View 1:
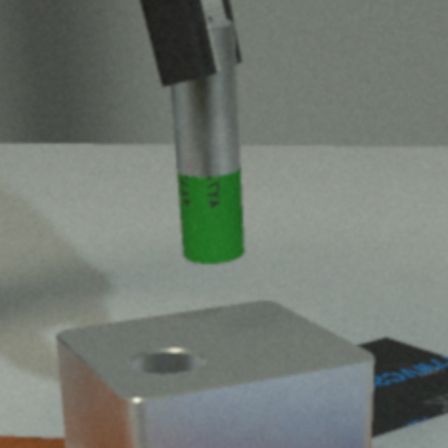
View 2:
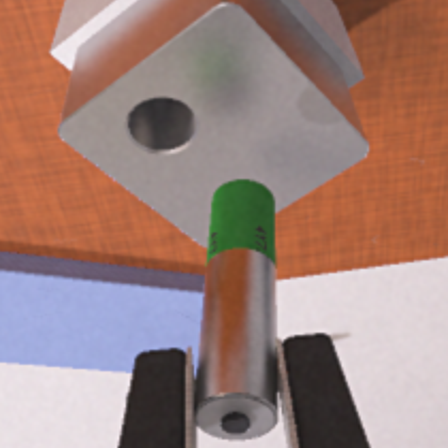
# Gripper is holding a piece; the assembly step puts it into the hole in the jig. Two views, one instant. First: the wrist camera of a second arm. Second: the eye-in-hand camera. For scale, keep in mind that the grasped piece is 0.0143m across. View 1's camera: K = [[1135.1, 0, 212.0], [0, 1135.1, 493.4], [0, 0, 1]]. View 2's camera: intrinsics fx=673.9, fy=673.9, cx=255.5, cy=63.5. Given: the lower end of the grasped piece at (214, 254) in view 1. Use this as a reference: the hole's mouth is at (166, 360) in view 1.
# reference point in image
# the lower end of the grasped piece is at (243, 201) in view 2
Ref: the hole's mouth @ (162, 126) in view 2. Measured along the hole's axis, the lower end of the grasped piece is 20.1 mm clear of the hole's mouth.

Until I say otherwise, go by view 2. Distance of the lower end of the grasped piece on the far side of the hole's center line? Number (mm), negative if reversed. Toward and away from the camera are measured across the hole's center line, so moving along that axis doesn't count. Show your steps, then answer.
View 2: tip at (243, 201), hole at (162, 126)
View 1: tip at (214, 254), hole at (166, 360)
Let g be the gap along the axis, d the offset away from view 2's camera, and s the offset to the right in view 2
s ≈ 18.2 mm
In view 2 it looks 16.6 mm out along the axis: 0.62 g + 0.78 d - 0.07 s = 16.6
In view 1 it looks 23.8 mm out along the axis: 0.95 g - 0.1 d + 0.3 s = 23.8
Solving: g = 20.0 mm, d = 7.0 mm
Answer: 7.0

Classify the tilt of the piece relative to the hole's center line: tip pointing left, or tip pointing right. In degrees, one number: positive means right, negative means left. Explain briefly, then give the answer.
Tip at (243, 201)
50 mm back along its center line: (235, 419)
If it were straight, that would be at (267, 418)
The difference has a component of 32.0 px left
At about 6.06 px/mm, that's 32.0 / 6.06 = 5.3 mm
Its rear end leans asin(5.3 / 50) = 6° that way, so its tip points right
Answer: 6

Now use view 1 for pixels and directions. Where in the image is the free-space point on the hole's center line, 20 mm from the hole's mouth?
(162, 273)

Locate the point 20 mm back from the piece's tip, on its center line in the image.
(208, 167)

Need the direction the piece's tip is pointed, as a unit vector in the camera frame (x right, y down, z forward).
[0.06, 0.86, 0.51]

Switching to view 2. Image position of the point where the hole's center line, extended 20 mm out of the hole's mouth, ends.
(160, 183)

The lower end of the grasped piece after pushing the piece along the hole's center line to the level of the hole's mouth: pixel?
(236, 143)

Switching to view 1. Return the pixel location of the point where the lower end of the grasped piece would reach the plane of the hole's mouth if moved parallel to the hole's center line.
(216, 338)
